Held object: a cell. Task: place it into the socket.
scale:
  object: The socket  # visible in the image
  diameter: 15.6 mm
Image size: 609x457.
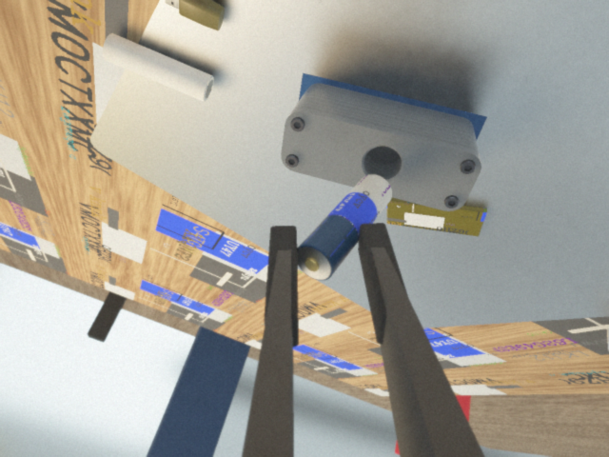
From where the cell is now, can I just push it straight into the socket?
No. Swing the cell's back end 17.6° right and 2.3° to the near side, pivoting on its leading end. Move the cell 1 mm right and 6 mm to the near side. Then push it straight in.
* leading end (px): (375, 190)
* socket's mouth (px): (382, 164)
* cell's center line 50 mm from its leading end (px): (313, 263)
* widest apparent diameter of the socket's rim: 38 px
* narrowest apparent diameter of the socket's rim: 34 px
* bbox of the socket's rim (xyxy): [363, 147, 401, 180]
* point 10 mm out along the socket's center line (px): (380, 176)
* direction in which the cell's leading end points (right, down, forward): [0.52, -0.53, 0.67]
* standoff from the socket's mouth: 11 mm
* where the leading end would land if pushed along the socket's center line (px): (378, 177)
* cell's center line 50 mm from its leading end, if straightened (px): (359, 273)
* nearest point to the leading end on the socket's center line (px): (379, 177)
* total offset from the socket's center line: 6 mm
